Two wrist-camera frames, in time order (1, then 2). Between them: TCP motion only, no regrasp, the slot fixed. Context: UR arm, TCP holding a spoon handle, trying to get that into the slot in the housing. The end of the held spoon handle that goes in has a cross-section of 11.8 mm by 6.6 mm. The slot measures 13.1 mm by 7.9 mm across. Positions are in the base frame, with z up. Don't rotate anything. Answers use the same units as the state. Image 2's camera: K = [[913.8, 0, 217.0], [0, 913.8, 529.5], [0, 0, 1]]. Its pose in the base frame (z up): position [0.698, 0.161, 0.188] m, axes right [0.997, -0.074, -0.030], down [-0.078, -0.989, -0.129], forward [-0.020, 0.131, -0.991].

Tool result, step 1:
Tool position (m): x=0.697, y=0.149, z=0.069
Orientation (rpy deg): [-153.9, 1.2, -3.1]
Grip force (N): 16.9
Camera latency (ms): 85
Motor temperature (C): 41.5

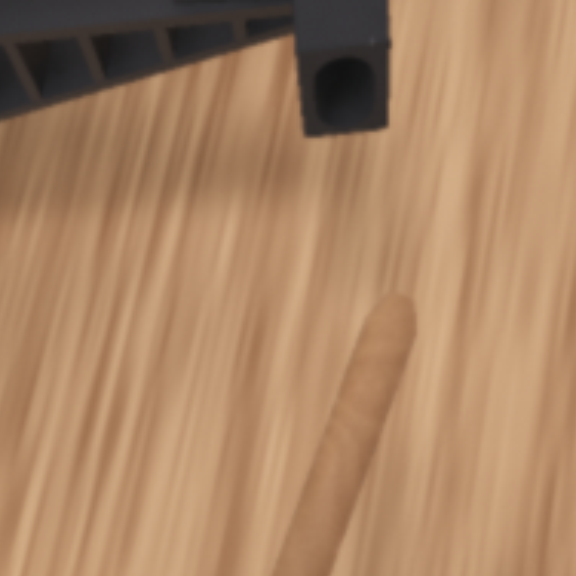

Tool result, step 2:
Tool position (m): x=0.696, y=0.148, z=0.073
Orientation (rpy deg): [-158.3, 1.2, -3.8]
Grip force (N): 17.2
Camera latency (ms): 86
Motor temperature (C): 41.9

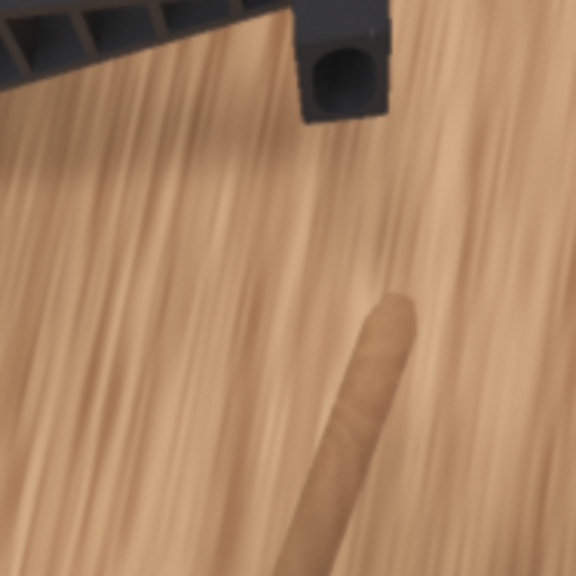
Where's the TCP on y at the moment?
0.148
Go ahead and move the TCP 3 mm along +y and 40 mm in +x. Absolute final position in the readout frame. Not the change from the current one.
x=0.736, y=0.151, z=0.073
